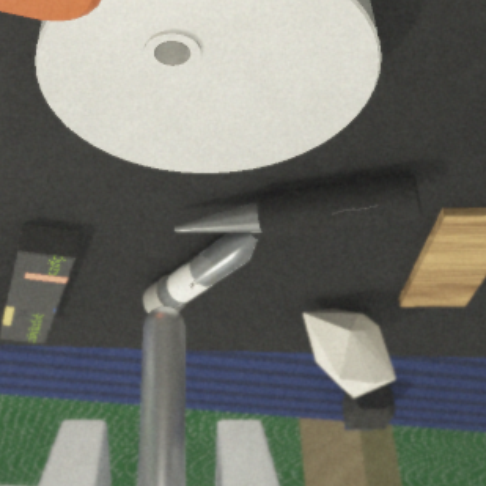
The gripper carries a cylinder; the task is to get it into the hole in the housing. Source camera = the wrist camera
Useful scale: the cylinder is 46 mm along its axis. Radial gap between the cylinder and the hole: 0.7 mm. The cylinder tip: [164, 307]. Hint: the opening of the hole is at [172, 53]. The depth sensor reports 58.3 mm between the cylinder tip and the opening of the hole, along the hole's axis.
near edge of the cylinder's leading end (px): [164, 304]
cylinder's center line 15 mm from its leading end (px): [162, 405]
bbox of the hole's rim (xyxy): [153, 40, 190, 65]
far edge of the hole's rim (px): [172, 65]
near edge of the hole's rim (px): [172, 40]
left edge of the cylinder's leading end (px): [155, 307]
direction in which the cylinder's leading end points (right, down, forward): [0.00, -0.77, 0.64]
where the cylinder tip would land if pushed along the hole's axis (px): [171, 45]
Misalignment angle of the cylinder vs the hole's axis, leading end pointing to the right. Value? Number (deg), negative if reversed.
0
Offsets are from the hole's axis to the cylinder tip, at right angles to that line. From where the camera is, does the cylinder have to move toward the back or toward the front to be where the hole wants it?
back
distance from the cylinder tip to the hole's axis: 0.27 cm
